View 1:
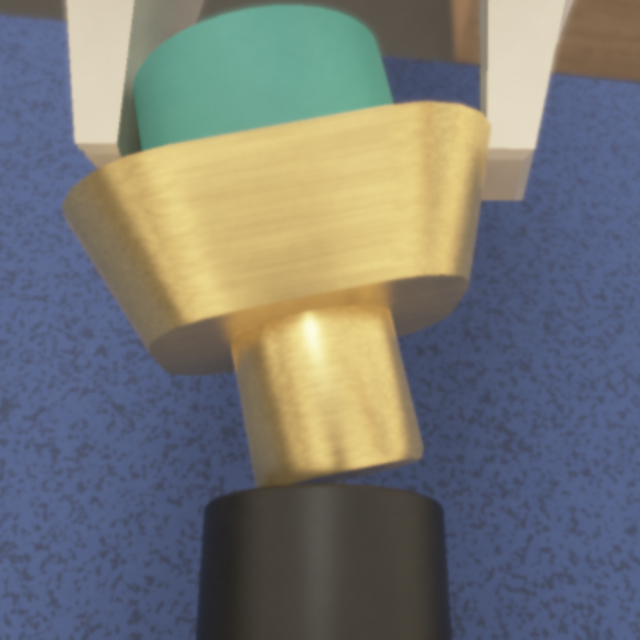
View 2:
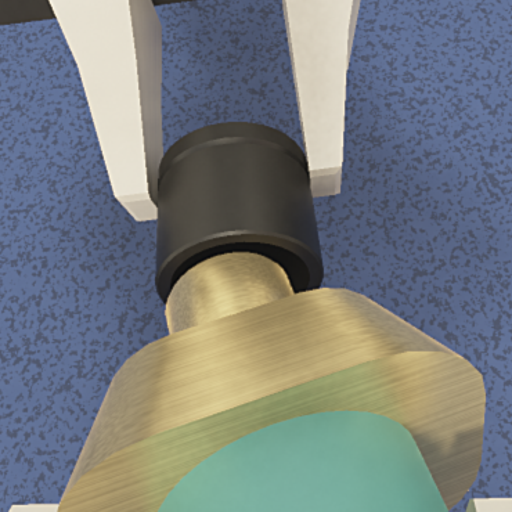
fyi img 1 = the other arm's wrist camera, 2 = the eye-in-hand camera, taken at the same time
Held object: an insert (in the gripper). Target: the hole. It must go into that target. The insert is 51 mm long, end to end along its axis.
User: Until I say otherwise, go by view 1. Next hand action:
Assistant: Tilt the insert's rear end 12° right and 9° farther from the camera, pivoting on its tip. Move the insert 2.0 mm left and 1.6 mm farther from the camera. Then guide it straight in.
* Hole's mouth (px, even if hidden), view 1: (323, 508)
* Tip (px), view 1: (341, 476)
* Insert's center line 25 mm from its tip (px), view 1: (297, 264)
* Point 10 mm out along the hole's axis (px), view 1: (323, 419)
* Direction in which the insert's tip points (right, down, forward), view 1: [0.21, 0.92, -0.34]
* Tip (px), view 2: (227, 297)
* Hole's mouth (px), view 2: (240, 283)
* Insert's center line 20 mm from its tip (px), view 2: (261, 407)
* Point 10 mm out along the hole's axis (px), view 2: (244, 341)
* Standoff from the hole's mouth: 3.1 mm
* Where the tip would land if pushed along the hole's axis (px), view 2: (226, 279)
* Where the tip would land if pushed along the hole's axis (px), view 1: (342, 506)
